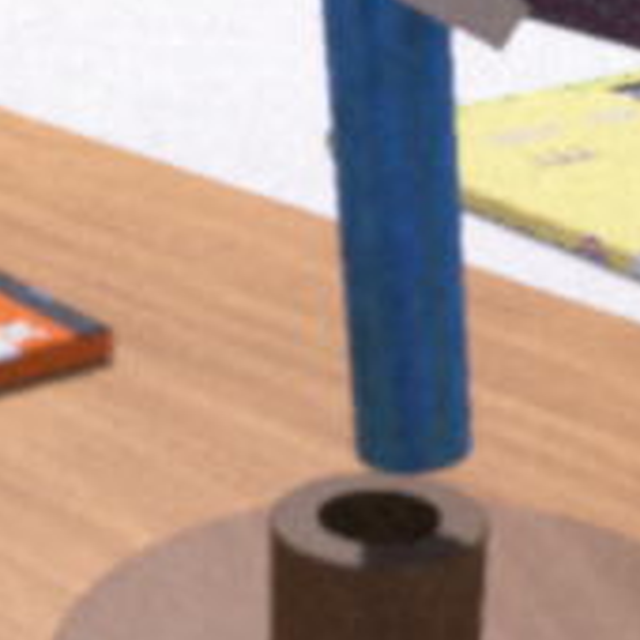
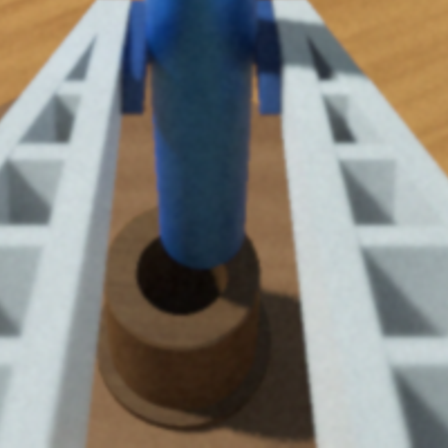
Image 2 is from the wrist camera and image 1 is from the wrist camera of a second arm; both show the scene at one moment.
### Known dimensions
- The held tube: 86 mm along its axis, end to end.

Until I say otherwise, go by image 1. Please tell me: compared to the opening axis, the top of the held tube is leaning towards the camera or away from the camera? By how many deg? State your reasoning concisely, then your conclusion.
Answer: Tip at [414, 447]
30 mm back along its center line: [394, 138]
If it were straight, that would be at [427, 134]
The difference has a component of 3.5 px towards the camera
At about 3.36 px/mm, that's 3.5 / 3.36 = 1.0 mm
Its top leans asin(1.0 / 30) = 2° that way, so its tip points away from the camera
=> 2° towards

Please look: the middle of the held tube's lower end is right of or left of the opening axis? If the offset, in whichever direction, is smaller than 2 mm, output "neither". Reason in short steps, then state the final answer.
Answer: Tip at [414, 447], opening at [379, 516]
Gap along the axis ≈ 8.2 mm
Pushed straight in, it lands at [410, 526]
Its miss has a component of 31.8 px right
Scale that way ≈ 10.51 px/mm
Offset = 31.8 / 10.51 = 3.0 mm
=> right

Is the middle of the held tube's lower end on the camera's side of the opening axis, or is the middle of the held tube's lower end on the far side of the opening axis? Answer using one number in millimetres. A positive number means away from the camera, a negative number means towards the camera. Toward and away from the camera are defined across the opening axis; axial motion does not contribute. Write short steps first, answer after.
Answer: Image 1: tip at [414, 447], opening at [379, 516]
Image 2: tip at [202, 227], opening at [181, 272]
Let g be the gap along the axis, d the offset away from image 1's camera, and s the offset to the right in image 1
s ≈ 3.0 mm
In image 1 it looks 6.5 mm out along the axis: 0.89 g + 0.45 d = 6.5
In image 2 it looks 2.8 mm across the axis (right is positive): -0.91 d + 0.41 s = 2.8
Solving: g = 8.2 mm, d = -1.7 mm
=> -1.7

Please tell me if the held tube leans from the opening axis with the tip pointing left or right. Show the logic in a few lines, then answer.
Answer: Tip at [414, 447]
30 mm back along its center line: [394, 138]
If it were straight, that would be at [427, 134]
The difference has a component of 32.5 px left
At about 11.55 px/mm, that's 32.5 / 11.55 = 2.8 mm
Its top leans asin(2.8 / 30) = 5° that way, so its tip points right
=> right

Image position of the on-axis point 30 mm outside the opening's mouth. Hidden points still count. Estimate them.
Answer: [389, 216]

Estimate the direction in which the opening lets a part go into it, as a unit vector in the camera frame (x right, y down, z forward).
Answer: [-0.04, 0.89, 0.45]

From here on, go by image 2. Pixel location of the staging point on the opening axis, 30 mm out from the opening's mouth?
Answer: [179, 152]

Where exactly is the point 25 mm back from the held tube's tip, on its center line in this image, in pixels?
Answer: [202, 140]

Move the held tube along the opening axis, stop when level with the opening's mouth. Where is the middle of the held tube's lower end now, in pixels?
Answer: [202, 257]

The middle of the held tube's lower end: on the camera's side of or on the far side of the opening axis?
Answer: far side
